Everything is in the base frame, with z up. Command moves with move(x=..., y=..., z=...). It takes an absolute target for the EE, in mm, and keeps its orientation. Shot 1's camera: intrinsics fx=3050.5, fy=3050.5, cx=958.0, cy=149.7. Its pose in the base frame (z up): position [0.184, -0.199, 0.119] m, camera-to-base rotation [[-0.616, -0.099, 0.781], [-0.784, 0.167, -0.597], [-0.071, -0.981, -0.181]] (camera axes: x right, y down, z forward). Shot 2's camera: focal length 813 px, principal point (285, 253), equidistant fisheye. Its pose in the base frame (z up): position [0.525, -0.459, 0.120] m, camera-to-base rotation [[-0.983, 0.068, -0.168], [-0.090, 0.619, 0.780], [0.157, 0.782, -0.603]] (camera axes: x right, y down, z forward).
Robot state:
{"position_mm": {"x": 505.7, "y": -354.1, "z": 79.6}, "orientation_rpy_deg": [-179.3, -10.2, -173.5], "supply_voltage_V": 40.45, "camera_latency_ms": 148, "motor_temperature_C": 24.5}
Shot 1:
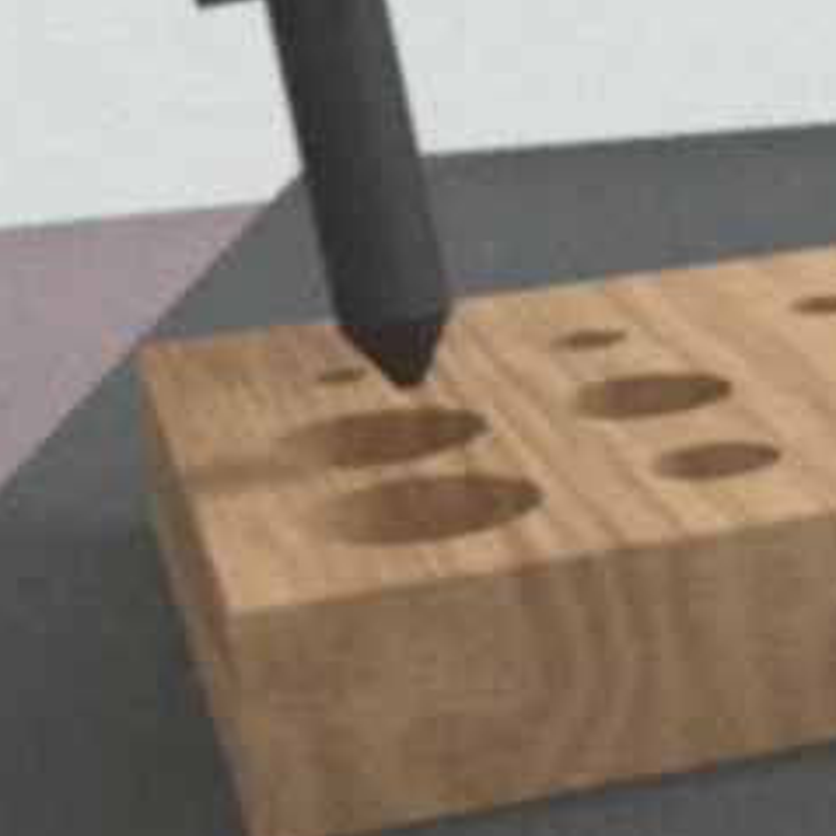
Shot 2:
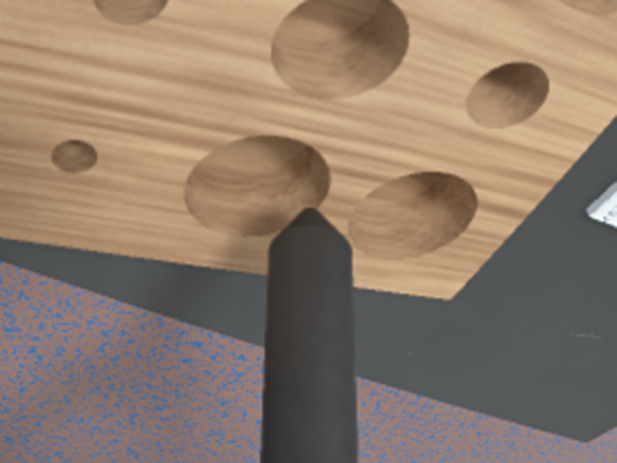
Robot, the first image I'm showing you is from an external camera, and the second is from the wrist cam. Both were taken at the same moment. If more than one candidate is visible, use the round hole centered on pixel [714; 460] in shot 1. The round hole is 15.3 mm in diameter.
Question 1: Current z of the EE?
79.6

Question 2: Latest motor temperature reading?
24.5 C
